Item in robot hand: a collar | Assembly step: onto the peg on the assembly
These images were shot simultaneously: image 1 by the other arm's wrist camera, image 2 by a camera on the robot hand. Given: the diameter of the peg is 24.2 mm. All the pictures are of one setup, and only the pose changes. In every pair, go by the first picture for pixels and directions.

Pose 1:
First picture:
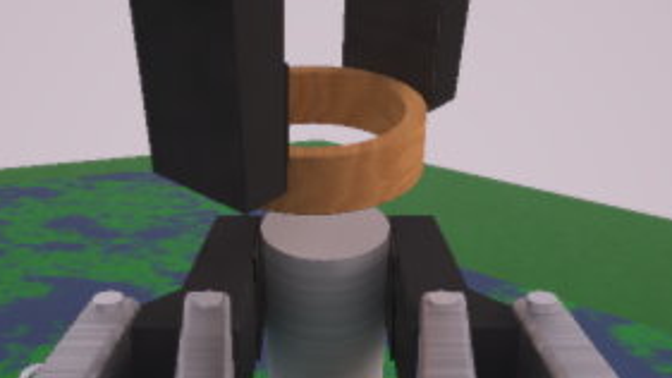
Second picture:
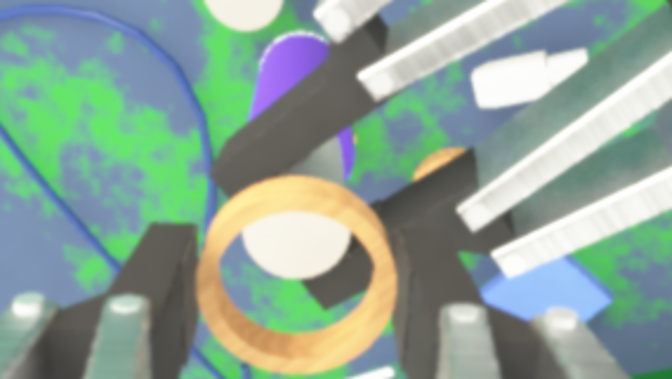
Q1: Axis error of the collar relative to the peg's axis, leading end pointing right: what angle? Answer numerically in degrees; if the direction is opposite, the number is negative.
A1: 0
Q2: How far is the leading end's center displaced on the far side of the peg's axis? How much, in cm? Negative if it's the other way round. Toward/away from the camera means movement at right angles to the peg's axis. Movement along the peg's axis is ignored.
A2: 0.2
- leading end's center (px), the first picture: (312, 161)
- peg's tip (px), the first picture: (325, 225)

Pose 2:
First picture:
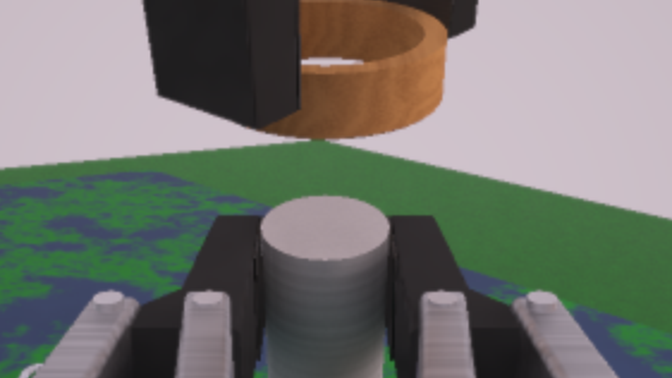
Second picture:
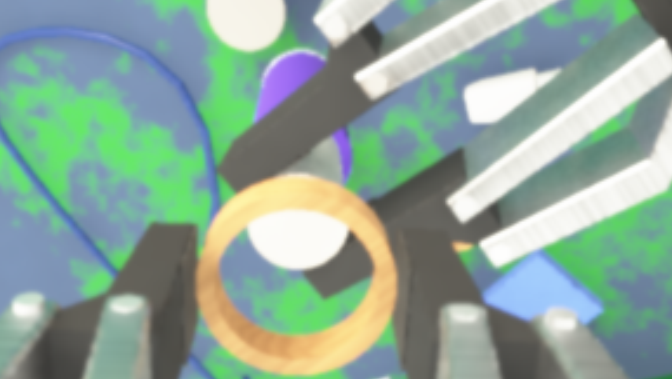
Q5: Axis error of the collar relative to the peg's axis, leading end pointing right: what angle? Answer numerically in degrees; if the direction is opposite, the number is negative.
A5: 0
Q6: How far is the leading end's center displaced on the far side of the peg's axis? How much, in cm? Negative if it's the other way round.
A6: 0.0
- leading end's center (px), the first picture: (325, 91)
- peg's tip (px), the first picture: (325, 225)

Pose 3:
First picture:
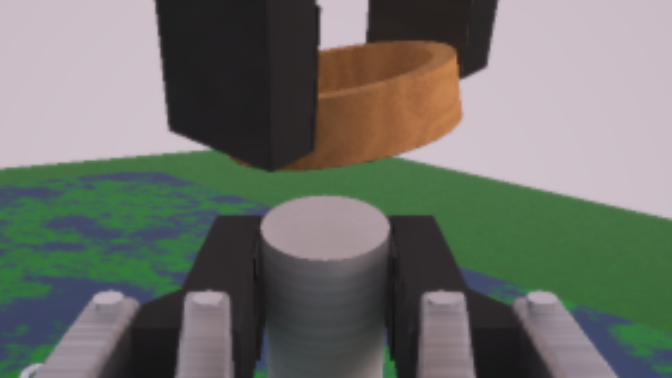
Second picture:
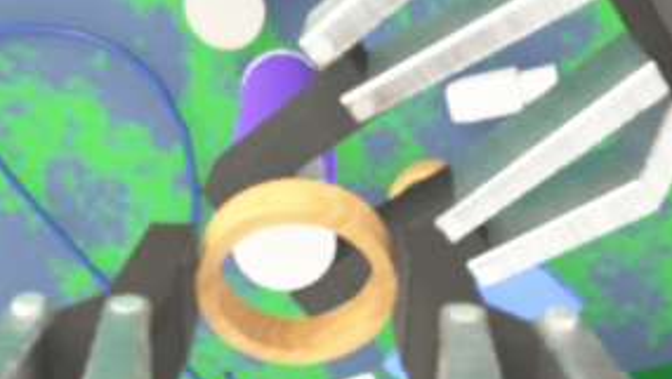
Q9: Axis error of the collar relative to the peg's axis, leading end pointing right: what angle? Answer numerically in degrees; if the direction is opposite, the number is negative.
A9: 9
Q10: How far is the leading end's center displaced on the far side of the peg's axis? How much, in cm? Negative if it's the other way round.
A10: -0.6
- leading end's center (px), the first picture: (343, 131)
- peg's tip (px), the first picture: (325, 225)

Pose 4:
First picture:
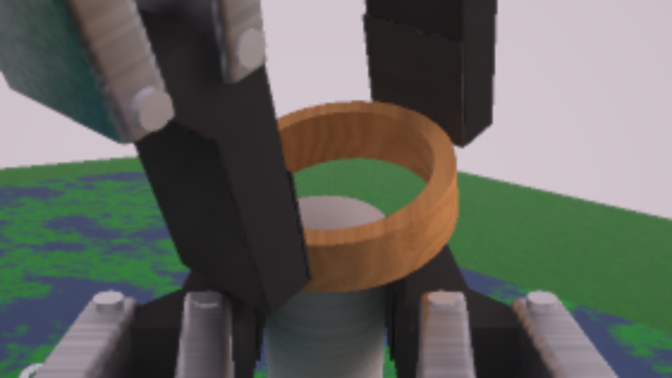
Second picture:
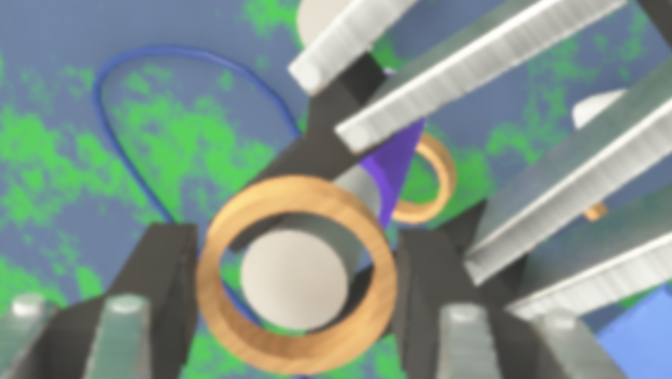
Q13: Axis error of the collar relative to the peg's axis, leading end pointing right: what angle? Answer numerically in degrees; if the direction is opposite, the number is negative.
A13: 7
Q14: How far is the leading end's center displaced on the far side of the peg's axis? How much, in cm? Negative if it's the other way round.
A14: -0.6
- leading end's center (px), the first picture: (344, 213)
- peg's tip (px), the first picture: (325, 225)

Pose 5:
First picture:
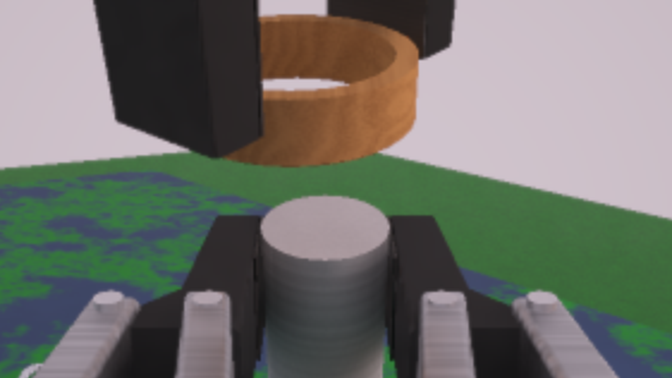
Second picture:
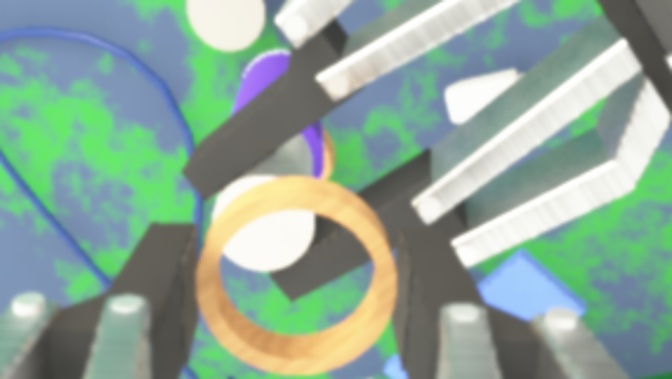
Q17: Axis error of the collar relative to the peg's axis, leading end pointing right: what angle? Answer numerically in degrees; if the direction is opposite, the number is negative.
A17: 0
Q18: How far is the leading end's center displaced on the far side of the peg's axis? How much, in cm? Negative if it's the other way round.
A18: -0.6
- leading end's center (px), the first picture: (294, 114)
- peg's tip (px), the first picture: (325, 225)

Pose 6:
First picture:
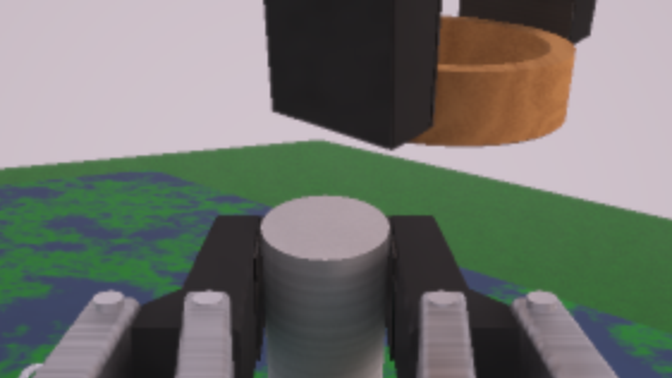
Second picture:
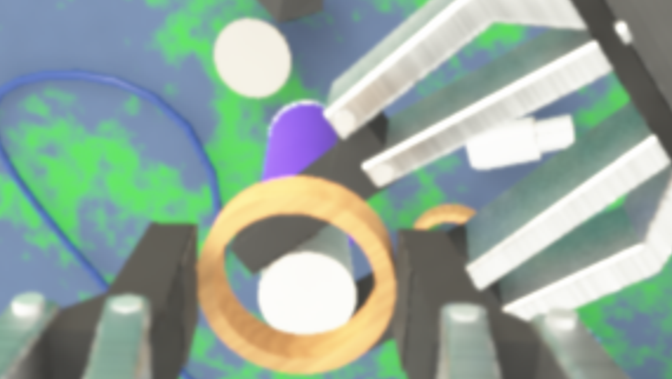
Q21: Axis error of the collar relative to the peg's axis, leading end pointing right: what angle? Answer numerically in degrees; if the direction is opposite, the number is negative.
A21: -1
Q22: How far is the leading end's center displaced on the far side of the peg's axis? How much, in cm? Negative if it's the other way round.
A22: -1.0
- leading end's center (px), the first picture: (436, 106)
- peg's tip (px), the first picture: (325, 225)
